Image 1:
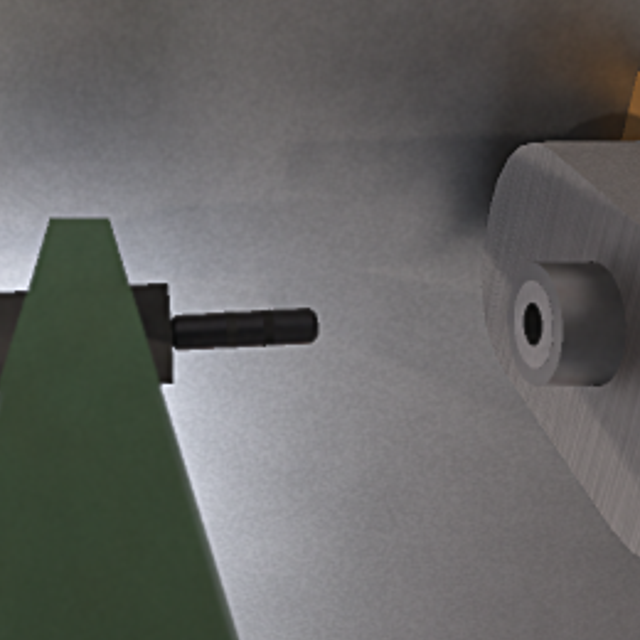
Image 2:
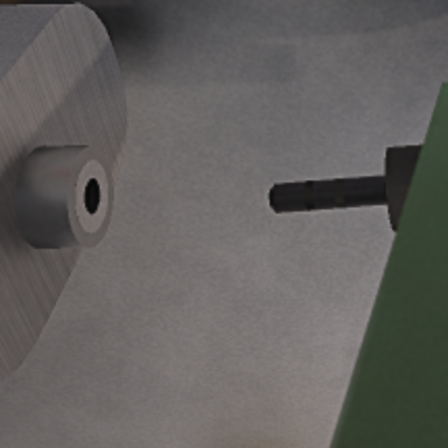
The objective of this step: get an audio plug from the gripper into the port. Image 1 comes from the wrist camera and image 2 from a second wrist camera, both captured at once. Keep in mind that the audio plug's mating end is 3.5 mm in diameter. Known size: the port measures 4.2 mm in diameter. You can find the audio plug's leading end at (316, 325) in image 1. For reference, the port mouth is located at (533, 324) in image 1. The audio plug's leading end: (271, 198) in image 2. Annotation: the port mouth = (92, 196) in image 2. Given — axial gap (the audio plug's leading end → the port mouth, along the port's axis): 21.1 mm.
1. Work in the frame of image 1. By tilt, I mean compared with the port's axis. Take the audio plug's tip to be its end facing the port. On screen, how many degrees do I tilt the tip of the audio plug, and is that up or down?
2.4°, down
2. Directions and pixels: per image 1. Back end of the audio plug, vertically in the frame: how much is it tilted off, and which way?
2.4°, down
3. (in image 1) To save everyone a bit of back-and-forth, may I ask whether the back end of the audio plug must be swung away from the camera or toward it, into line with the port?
Toward
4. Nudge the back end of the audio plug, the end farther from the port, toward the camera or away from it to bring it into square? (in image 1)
Toward the camera
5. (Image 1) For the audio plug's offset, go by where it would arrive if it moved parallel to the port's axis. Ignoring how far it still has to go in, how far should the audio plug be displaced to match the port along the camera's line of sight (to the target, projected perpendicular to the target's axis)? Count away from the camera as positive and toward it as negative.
+1 mm
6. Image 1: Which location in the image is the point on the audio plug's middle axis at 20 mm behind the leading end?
(108, 336)
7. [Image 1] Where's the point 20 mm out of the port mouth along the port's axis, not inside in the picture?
(325, 326)
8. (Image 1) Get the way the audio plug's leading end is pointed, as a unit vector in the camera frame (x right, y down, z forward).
[1.00, -0.06, -0.06]
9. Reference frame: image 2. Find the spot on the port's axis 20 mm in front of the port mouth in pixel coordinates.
(262, 193)
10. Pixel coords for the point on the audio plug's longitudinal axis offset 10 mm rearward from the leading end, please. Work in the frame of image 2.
(356, 192)
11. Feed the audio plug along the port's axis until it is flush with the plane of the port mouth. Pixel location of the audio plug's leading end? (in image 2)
(91, 201)
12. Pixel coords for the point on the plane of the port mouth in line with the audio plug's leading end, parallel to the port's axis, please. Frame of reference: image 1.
(536, 322)
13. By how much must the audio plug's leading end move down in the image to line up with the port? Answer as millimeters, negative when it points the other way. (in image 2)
-1
